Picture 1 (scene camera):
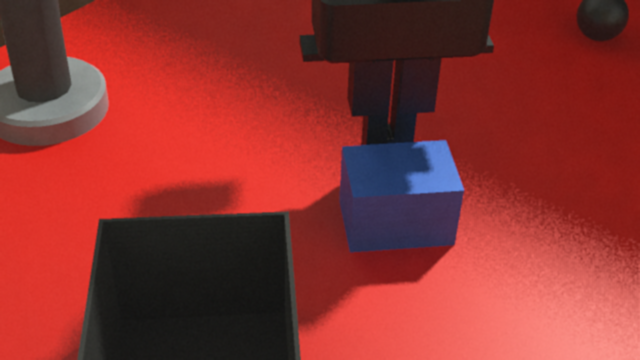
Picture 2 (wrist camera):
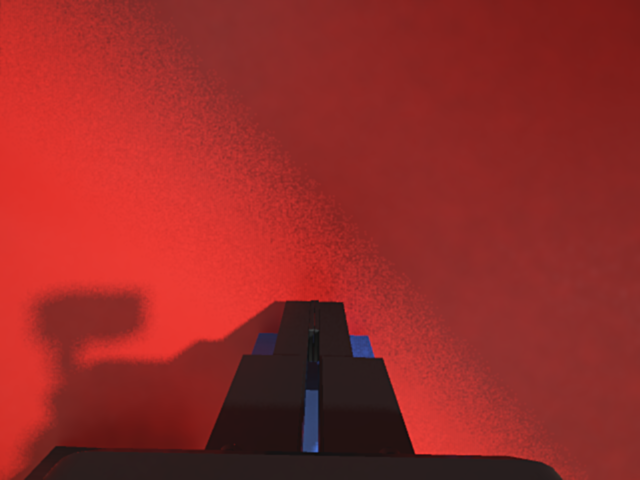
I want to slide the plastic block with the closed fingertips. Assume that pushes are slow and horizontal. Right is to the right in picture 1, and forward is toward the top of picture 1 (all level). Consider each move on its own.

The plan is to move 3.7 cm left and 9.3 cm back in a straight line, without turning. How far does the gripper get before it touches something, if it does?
About 1.3 cm

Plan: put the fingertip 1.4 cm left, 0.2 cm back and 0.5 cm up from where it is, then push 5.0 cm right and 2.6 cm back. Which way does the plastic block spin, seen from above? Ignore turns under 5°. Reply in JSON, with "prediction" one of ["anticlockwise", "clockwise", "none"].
{"prediction": "clockwise"}

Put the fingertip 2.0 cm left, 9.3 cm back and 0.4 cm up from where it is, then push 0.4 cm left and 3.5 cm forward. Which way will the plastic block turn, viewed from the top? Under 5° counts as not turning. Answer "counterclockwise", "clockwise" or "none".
clockwise
